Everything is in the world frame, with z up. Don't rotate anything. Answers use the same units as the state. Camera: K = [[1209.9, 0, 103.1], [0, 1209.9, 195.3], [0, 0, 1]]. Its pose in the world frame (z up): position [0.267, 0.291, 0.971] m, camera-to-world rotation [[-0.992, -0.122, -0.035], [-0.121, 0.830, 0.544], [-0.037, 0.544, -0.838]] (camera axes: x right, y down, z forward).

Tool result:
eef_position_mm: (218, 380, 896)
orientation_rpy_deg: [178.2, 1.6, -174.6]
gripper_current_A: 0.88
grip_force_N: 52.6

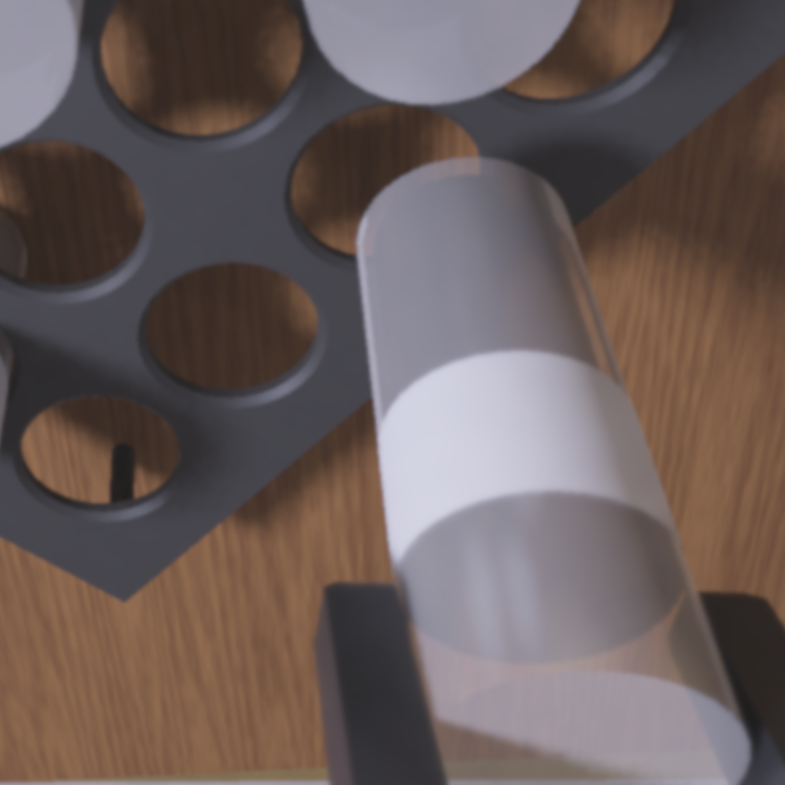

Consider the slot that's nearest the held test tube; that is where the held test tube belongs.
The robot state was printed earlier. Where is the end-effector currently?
(218, 380, 896)
